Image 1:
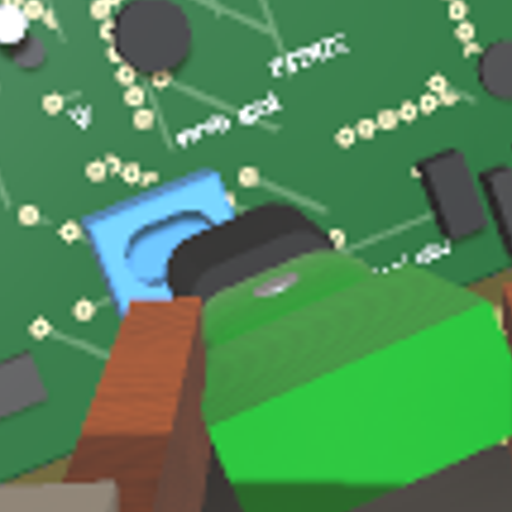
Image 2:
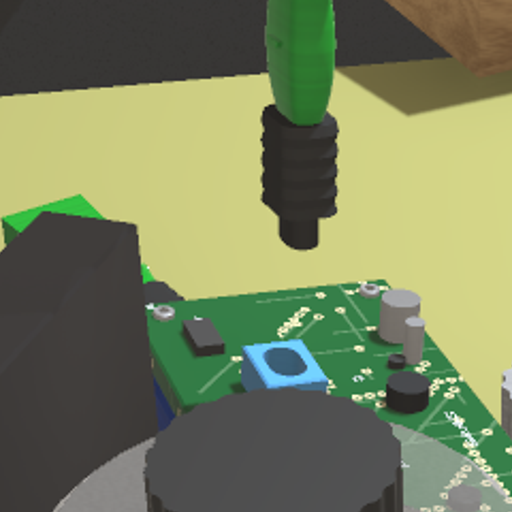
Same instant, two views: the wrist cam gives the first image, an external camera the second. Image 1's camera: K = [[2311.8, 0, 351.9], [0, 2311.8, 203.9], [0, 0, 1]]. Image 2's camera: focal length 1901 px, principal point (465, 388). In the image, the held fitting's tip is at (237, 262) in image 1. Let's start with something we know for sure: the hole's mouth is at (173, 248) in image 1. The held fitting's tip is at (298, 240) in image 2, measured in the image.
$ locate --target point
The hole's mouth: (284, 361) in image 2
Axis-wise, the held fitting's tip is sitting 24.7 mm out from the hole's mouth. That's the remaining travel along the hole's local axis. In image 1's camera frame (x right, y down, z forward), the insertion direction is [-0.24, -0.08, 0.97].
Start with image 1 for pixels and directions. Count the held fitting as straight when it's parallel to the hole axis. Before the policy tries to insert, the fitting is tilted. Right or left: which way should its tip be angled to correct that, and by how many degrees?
Left, 4 degrees

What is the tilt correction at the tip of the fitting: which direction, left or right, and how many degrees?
Left, 4°

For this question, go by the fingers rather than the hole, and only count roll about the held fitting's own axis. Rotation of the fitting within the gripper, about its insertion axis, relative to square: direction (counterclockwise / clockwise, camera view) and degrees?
counterclockwise, 20°

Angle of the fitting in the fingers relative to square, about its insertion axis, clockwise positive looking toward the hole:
-20°

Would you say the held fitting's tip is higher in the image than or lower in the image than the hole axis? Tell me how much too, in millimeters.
Higher, 1 mm

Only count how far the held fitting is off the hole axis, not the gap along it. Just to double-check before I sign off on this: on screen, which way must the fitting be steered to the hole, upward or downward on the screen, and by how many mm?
Downward, 1 mm

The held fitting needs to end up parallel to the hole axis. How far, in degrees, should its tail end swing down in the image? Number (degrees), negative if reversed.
-3
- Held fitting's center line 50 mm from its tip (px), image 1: (326, 367)
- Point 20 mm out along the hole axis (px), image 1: (208, 269)
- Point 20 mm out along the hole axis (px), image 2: (290, 260)
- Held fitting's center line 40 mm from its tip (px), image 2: (300, 7)
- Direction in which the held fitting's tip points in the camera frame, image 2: [-0.05, 0.89, 0.45]
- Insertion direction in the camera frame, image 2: [-0.10, 0.86, 0.50]
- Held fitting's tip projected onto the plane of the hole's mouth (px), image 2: (291, 367)
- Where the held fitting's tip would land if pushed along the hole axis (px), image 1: (191, 236)

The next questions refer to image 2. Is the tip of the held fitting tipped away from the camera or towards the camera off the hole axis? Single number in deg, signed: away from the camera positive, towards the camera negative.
-4

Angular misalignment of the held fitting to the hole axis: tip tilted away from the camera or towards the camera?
Towards
